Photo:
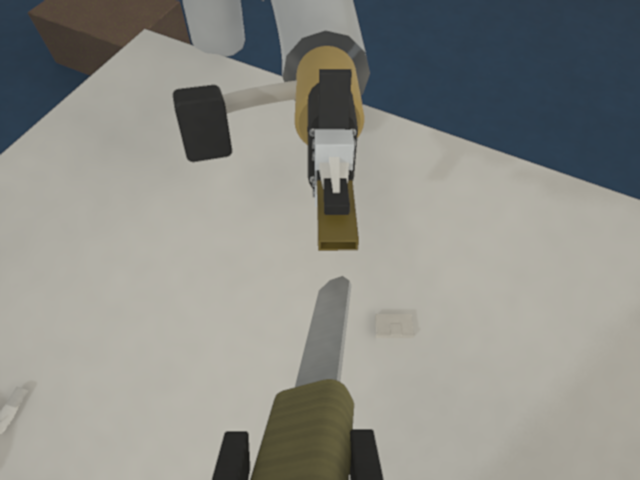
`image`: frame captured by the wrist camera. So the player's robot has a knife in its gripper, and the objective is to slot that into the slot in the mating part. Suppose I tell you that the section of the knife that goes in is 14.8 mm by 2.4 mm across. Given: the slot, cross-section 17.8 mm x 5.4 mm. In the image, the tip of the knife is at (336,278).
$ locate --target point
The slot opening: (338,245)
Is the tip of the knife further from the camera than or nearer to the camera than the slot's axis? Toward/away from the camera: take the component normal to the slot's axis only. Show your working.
Tip at (336,278), slot at (338,245)
Gap along the axis ≈ 22.2 mm
Pushed straight in, it lands at (334,242)
Its miss has a component of 3.0 px nearer to the camera
Scale that way ≈ 1.34 px/mm
Offset = 3.0 / 1.34 = 2.2 mm
So: nearer
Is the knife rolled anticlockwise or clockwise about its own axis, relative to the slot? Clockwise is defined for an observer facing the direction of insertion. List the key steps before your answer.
Across its tip, its midline runs from (330,281) to (343,276)
Matched to the slot, that would run from (329,278) to (343,279)
So it's rolled about 26° anticlockwise
So: anticlockwise
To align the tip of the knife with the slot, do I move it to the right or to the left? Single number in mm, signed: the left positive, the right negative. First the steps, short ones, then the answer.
Tip at (336,278), slot at (338,245)
Gap along the axis ≈ 22.2 mm
Pushed straight in, it lands at (334,242)
Its miss has a component of 3.5 px to the left
Scale that way ≈ 2.02 px/mm
Offset = 3.5 / 2.02 = 1.7 mm
So: -1.7
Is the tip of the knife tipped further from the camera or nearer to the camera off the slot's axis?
further
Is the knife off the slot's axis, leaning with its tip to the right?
yes
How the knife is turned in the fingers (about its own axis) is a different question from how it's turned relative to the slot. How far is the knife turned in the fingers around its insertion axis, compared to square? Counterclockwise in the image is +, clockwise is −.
25°
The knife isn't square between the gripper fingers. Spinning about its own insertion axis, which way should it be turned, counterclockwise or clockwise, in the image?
clockwise
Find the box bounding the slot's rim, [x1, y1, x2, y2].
[320, 241, 356, 249]
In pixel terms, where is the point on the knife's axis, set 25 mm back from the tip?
(331,309)
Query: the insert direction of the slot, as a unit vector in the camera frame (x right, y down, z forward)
[-0.02, -0.75, 0.67]
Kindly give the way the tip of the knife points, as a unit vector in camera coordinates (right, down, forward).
[0.12, -0.41, 0.90]
